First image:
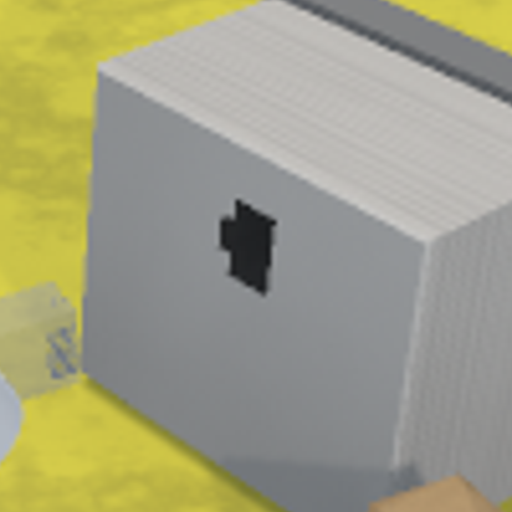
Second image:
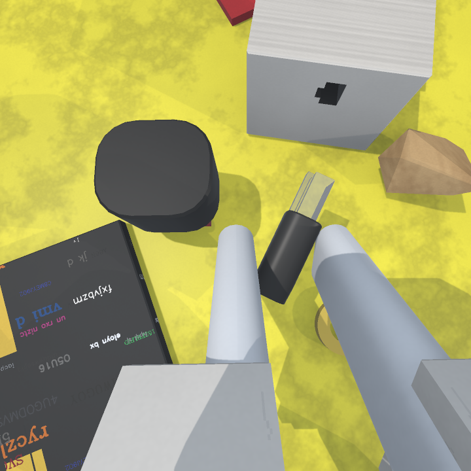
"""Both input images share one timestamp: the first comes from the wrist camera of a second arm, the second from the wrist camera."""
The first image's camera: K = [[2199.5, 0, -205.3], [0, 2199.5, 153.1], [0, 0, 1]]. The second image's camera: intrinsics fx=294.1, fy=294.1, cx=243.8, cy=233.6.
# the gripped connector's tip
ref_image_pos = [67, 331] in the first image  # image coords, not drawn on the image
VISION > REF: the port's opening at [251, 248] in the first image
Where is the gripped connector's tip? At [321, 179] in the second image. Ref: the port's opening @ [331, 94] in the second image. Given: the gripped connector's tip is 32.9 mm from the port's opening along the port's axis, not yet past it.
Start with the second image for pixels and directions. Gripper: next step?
Swing the gripped connector's back end 18° right and 4° towards the camera, pivoting on its tip. Then slide it straight in.
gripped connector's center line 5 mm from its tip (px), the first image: [30, 343]
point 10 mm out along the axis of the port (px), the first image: [197, 272]
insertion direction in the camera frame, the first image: [0.81, -0.30, 0.51]
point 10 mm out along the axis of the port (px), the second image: [328, 119]
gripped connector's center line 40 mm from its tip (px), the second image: [271, 284]
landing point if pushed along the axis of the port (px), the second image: [331, 94]
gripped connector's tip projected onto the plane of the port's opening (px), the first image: [251, 247]
